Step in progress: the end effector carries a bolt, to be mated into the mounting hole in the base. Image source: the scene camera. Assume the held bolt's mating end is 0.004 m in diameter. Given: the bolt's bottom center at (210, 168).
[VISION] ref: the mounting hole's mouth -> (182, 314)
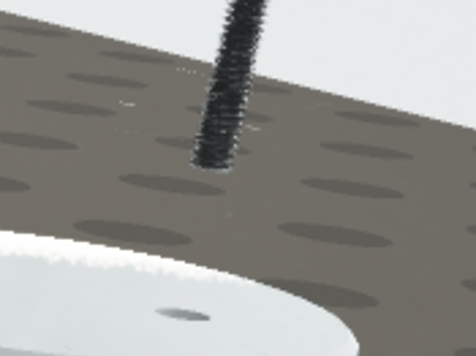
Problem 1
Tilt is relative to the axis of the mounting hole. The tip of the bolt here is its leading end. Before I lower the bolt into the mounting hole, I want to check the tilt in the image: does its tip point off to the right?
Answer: No
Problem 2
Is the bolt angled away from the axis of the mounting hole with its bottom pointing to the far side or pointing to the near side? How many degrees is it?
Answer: near side, 1°
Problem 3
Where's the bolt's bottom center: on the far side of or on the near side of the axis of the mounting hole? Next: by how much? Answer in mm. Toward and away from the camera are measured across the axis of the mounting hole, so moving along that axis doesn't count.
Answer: near side, 0.4 mm
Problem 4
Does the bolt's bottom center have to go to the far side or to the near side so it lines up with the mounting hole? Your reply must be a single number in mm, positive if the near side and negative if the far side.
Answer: -0.4
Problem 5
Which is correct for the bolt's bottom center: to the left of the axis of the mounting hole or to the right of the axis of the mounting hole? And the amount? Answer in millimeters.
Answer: right, 0.2 mm
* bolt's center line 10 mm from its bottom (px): (236, 56)
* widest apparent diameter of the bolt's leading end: 44 px
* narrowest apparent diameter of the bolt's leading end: 5 px
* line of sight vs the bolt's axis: 84°
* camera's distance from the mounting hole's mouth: 27.5 cm
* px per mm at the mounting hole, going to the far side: 2.0
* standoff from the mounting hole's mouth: 13.3 mm
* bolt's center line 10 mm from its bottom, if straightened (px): (229, 55)
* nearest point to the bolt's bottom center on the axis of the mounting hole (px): (207, 167)
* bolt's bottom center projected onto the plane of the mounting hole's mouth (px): (184, 315)
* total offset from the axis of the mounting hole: 0.4 mm
